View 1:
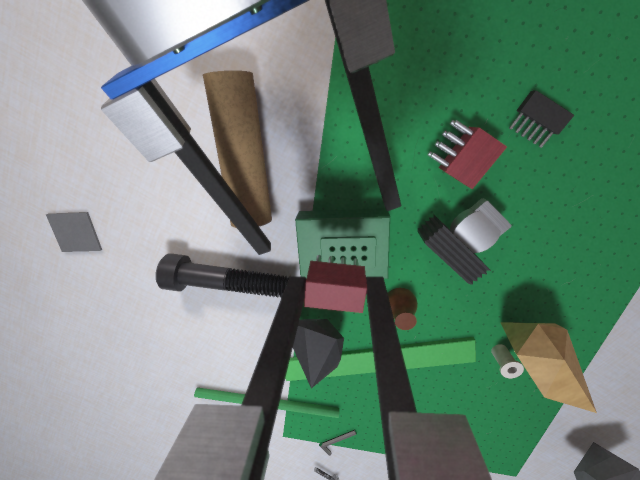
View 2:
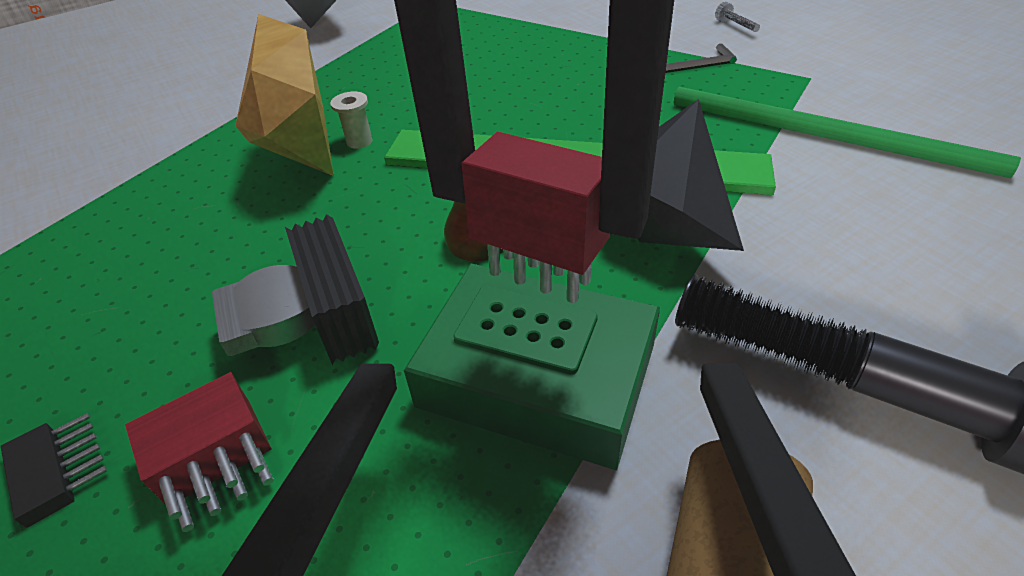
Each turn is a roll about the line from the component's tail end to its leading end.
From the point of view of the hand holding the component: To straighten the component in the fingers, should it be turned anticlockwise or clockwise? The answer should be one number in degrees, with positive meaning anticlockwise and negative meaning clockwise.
+7

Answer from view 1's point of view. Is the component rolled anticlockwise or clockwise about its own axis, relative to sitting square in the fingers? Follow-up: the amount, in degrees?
Clockwise, 7°

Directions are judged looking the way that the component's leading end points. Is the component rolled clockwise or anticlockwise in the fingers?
Clockwise

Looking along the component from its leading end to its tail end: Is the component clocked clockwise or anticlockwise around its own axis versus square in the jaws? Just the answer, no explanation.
Anticlockwise
